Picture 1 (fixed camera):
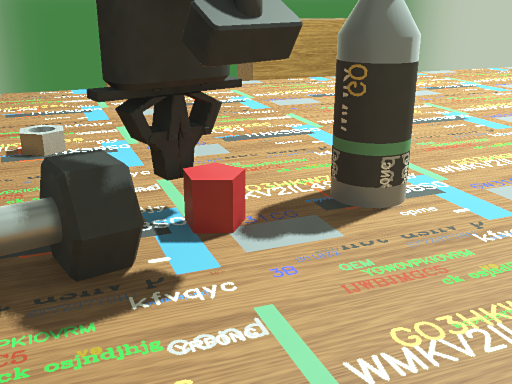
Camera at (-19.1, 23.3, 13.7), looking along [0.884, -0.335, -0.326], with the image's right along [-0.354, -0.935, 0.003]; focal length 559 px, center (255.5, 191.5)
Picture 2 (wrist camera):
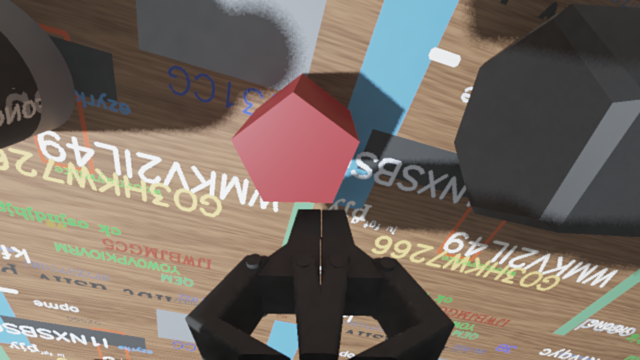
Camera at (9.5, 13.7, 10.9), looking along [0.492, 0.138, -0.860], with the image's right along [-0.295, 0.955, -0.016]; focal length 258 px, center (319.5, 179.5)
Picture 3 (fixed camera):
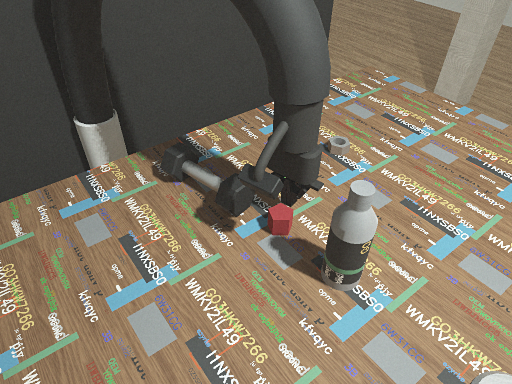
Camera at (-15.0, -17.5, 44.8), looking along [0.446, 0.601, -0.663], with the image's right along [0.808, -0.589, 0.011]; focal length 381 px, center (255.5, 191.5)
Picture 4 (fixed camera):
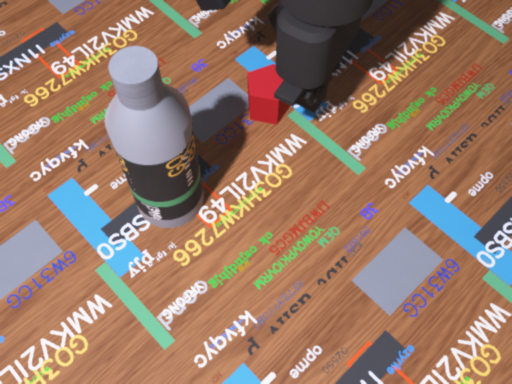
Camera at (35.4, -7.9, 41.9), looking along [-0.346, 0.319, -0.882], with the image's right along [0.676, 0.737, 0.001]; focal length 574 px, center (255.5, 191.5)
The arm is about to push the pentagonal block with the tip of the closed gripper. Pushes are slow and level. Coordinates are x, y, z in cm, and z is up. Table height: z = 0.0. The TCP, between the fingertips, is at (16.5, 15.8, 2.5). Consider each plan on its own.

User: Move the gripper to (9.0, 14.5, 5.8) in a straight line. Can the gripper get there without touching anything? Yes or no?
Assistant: No

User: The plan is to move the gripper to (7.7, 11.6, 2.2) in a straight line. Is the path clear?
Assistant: No.

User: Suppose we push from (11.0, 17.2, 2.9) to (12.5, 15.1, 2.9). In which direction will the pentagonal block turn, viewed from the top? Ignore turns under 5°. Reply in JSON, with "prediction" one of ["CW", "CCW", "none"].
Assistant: {"prediction": "none"}

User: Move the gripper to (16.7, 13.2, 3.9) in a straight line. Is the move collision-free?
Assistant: Yes

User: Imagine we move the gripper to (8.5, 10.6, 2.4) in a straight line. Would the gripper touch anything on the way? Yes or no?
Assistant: Yes

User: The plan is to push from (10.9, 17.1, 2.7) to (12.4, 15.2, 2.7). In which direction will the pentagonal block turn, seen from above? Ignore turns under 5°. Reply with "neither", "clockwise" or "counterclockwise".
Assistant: neither

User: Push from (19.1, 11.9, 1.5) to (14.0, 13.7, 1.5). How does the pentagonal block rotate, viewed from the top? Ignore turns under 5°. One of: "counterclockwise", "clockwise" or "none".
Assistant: none

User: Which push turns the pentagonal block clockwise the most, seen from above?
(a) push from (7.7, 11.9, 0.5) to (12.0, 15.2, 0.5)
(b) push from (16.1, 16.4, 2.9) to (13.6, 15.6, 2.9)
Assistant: (a)
